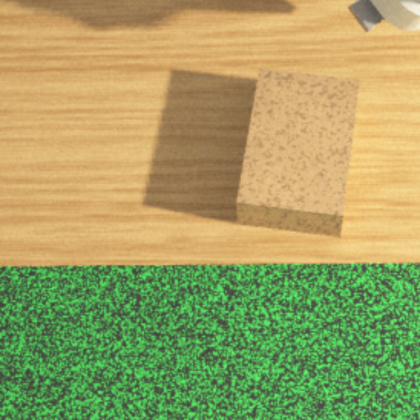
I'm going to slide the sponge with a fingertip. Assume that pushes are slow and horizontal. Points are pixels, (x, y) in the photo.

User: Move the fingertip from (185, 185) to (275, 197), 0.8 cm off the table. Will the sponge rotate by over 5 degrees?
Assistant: Yes.
